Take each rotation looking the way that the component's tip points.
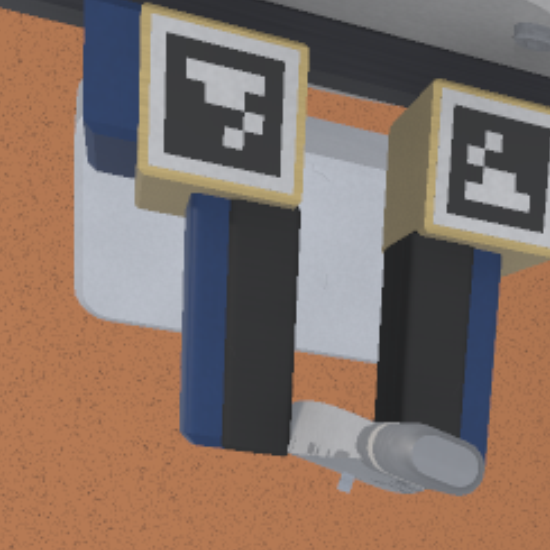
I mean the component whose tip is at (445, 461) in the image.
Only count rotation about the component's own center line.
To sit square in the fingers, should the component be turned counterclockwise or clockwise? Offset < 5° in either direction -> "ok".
Clockwise

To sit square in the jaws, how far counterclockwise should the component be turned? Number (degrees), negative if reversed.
-15
